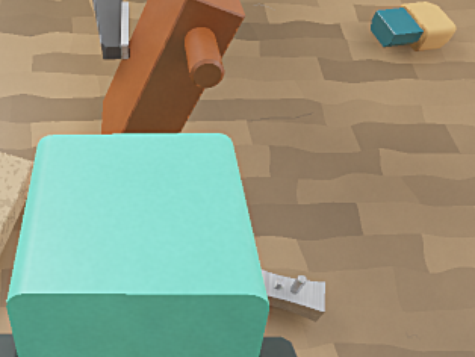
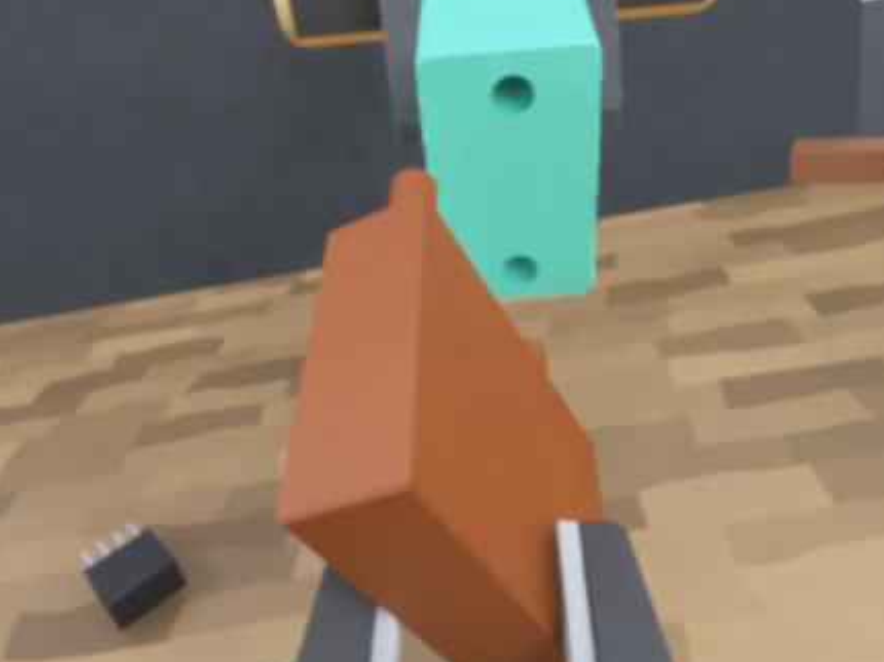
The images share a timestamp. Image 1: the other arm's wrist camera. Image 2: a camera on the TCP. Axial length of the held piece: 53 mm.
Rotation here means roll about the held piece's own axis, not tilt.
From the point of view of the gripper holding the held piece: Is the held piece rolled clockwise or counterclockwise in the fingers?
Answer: Counterclockwise
